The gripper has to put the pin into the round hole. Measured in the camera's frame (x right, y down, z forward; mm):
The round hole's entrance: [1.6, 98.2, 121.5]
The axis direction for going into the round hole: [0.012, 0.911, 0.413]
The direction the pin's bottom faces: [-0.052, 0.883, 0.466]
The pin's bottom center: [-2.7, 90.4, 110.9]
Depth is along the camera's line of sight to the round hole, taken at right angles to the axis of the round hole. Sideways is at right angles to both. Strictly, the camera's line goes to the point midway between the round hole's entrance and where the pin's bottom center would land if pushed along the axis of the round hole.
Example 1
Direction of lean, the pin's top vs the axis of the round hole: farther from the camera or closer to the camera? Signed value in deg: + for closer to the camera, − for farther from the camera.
4

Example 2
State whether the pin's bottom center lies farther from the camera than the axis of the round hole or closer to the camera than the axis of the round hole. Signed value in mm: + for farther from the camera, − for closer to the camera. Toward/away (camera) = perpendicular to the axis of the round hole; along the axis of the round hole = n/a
-6.3

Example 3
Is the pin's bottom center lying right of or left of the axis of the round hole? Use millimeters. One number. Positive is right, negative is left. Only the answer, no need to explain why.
-4.4

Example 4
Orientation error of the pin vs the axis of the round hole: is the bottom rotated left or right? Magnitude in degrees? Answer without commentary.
4° left
